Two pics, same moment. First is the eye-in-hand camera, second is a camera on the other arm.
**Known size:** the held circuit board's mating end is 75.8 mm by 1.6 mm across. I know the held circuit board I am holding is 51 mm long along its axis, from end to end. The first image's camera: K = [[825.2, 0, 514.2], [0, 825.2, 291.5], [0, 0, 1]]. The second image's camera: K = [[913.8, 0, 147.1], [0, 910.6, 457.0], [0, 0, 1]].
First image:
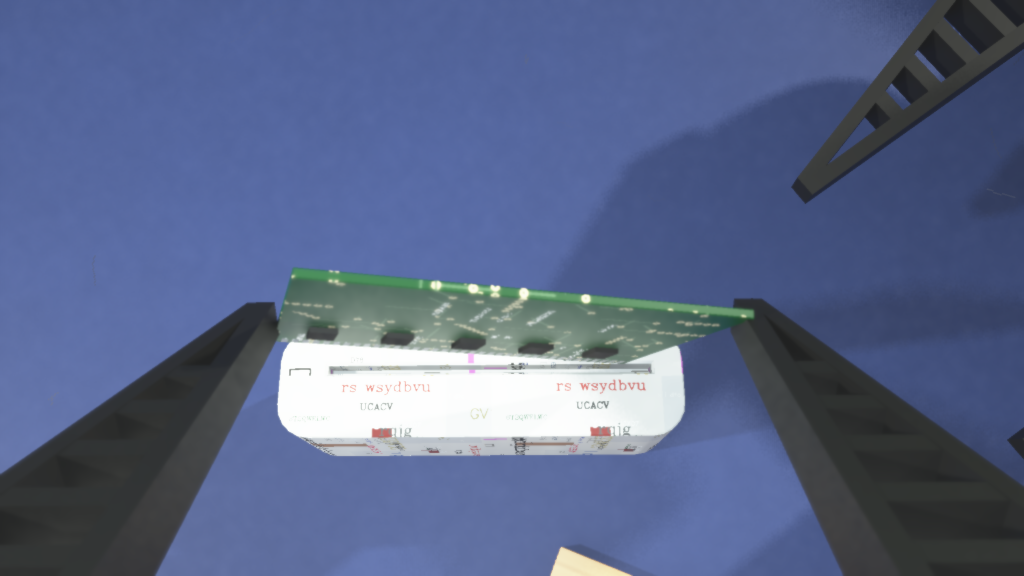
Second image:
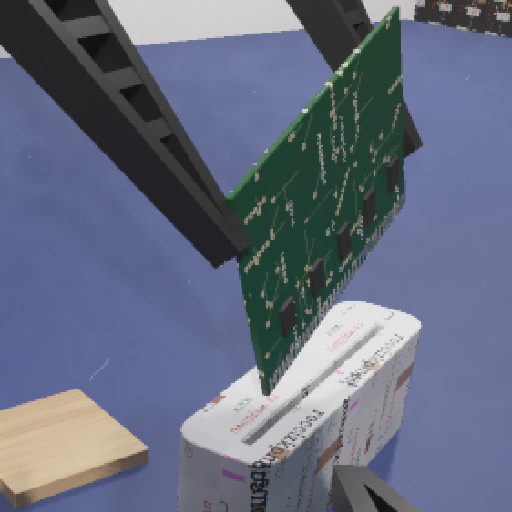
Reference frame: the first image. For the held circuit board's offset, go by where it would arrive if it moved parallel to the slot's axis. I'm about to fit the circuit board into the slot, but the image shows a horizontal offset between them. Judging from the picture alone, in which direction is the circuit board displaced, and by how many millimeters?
Left, 5 mm.

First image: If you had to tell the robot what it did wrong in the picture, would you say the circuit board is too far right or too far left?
I'd say it's too far left.

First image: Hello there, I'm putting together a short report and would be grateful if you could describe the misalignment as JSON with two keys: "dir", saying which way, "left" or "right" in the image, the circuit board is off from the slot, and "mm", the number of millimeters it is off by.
{"dir": "left", "mm": 5}

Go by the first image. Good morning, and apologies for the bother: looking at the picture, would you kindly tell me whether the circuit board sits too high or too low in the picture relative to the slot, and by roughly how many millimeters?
Too low, by 1 mm

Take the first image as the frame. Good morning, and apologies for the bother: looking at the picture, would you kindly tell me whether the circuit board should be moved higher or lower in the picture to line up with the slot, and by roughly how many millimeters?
Higher, by 1 mm

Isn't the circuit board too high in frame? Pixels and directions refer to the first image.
No

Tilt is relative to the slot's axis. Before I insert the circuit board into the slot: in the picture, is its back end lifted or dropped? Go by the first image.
Dropped

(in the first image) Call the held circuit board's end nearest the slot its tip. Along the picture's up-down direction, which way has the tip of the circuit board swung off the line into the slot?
Upward

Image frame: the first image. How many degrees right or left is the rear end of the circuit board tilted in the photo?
19.3° right.

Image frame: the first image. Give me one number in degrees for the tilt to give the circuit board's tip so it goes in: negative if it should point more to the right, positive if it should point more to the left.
-19.3°

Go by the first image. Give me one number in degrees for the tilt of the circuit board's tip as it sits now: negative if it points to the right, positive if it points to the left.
+19.3°
